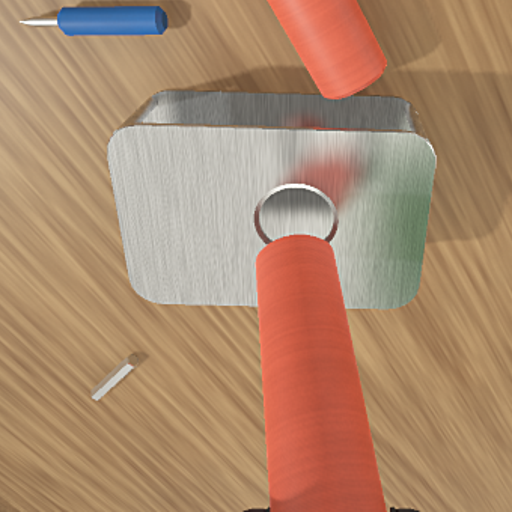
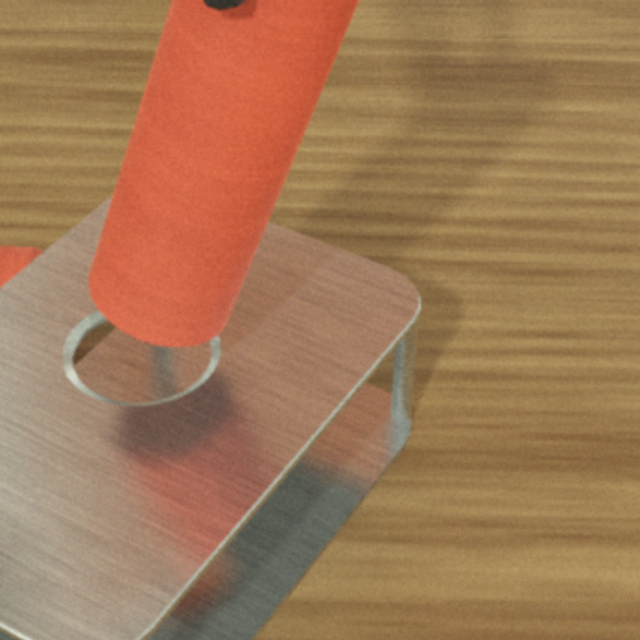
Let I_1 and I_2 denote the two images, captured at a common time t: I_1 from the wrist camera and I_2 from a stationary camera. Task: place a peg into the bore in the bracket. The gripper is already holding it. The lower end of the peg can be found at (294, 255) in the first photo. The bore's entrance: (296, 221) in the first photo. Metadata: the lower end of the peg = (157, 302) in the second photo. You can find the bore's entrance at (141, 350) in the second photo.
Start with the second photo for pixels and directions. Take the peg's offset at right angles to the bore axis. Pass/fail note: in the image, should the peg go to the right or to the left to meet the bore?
To the left
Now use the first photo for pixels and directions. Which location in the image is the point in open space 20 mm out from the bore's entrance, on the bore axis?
(292, 251)
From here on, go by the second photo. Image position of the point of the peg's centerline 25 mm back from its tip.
(190, 209)
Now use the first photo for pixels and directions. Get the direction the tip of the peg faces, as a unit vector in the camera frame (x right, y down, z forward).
[-0.16, -0.66, 0.73]
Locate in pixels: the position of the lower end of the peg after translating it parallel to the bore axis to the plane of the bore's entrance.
(297, 232)
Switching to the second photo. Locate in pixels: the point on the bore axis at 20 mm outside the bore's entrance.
(133, 278)
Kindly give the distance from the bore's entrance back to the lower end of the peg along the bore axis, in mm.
16
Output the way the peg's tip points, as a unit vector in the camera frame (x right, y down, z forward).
[-0.34, 0.65, 0.68]
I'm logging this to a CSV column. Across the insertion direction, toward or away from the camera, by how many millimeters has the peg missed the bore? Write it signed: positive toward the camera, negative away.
3
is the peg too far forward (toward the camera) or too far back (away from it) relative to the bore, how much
too far forward, 3 mm
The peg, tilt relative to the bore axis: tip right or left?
Left
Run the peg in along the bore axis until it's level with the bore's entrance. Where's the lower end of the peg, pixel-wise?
(163, 357)
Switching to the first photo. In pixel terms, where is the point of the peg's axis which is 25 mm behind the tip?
(302, 315)
